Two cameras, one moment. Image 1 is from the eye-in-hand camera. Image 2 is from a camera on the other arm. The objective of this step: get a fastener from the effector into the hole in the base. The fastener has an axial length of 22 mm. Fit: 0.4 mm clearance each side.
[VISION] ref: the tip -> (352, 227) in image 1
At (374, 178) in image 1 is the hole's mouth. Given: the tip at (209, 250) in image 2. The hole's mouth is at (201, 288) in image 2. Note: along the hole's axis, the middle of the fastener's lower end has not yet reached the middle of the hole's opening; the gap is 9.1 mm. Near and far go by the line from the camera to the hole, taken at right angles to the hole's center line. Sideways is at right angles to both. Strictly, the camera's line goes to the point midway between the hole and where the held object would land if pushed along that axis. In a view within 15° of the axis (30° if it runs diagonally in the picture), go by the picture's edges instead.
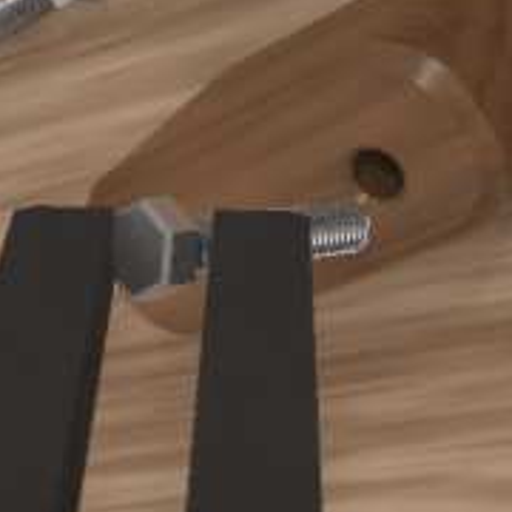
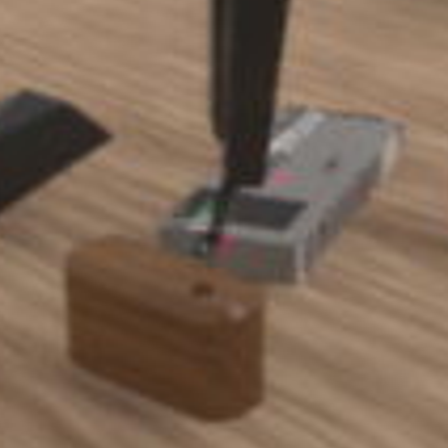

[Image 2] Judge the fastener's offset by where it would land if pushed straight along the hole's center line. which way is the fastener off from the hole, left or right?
right
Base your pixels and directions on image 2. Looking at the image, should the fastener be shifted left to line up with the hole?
Yes
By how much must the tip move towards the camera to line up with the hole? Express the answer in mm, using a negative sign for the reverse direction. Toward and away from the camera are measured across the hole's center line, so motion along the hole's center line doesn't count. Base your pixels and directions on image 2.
-2.0
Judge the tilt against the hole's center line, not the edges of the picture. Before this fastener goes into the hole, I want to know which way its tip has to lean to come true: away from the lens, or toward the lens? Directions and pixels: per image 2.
Away from the lens
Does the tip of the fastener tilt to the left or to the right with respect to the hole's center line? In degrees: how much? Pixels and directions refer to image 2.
16° left
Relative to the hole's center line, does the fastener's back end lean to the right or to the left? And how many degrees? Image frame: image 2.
16° right
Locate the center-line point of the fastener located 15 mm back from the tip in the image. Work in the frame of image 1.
(212, 242)
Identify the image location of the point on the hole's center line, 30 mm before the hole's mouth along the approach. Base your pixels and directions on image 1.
(191, 387)
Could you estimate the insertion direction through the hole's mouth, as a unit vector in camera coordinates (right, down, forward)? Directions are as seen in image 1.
[0.45, -0.40, 0.80]
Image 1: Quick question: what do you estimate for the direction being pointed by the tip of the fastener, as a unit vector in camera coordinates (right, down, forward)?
[0.68, 0.02, 0.74]
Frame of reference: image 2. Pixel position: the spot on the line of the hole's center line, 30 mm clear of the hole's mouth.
(198, 143)
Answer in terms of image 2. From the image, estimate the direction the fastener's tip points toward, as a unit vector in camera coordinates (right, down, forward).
[-0.26, 0.96, 0.00]
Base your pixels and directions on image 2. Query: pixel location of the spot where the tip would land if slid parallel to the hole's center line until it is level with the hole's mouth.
(210, 293)
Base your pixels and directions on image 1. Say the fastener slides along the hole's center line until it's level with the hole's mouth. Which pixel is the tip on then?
(399, 171)
